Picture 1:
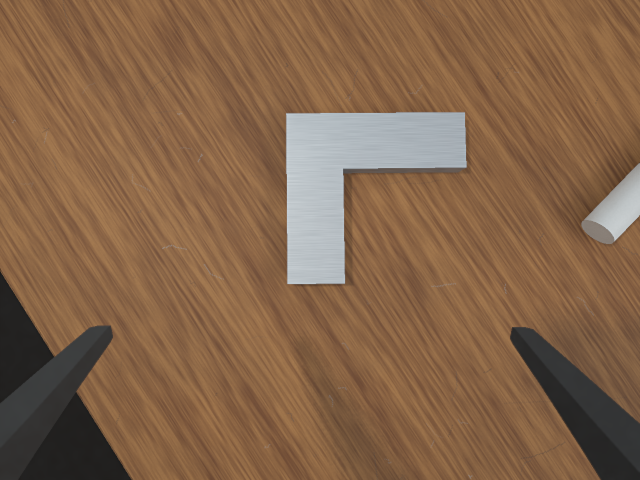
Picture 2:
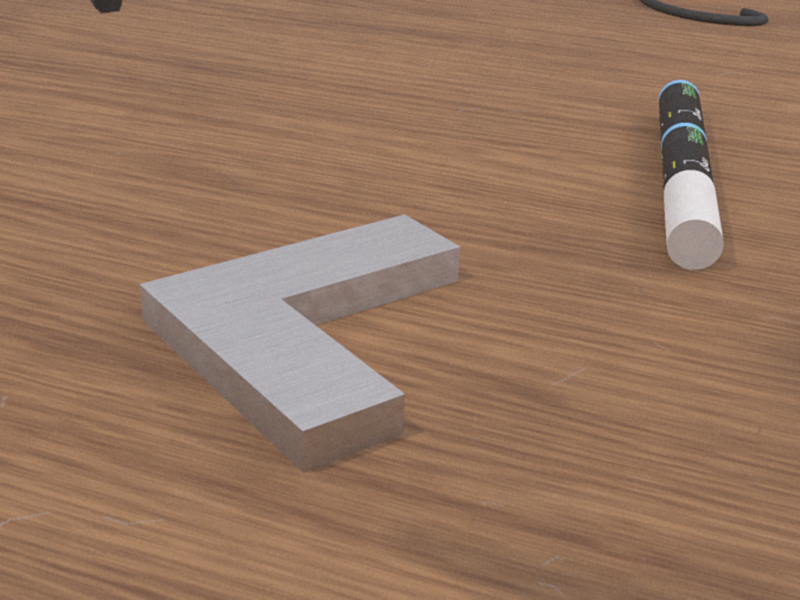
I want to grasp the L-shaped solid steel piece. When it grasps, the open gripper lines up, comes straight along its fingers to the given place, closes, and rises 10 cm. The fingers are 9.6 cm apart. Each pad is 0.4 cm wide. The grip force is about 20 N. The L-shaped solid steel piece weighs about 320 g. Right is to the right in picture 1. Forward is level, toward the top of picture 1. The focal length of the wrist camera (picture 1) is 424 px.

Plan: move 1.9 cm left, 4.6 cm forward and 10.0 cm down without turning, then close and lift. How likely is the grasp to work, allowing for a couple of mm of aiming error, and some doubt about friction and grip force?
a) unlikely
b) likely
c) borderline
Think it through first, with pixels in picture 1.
Open fingertips: (173, 201) and (373, 202)
Their height above the table: 0.6 cm
Way in: clear.
The fingers overlap it by 0.6 cm from their tips.
Width at the pads: 2.7 cm
Once gripped, the pads press on it about 10° from head-on.
Weight: about 320 g
Center of mass: (351, 175)
The pads can hold that.
Answer: b

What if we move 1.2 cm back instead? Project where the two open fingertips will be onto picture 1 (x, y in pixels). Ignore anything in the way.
(110, 380) and (512, 380)

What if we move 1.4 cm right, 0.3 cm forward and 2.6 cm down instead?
(201, 306) and (516, 307)

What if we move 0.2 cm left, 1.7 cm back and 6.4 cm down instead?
(184, 347) and (431, 348)

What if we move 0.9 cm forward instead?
(112, 294) and (510, 296)

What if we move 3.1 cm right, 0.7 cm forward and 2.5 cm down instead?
(255, 294) and (573, 296)

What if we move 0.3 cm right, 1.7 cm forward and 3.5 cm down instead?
(173, 259) and (468, 260)
